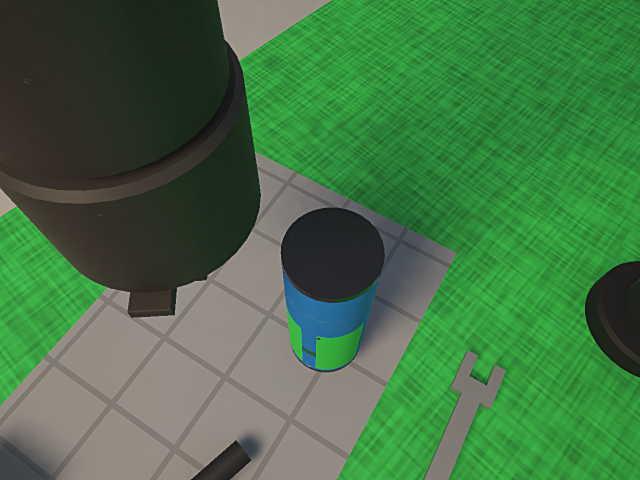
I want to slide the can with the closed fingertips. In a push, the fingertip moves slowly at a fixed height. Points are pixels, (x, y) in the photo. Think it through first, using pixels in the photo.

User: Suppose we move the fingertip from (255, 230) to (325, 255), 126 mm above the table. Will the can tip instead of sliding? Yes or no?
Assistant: Center of mass: (328, 301)
The push is 126 mm up, and the edge of the base is 26 mm past the center of mass.
Tipping takes table friction over about 0.2, and most tables have more.
Answer: Yes
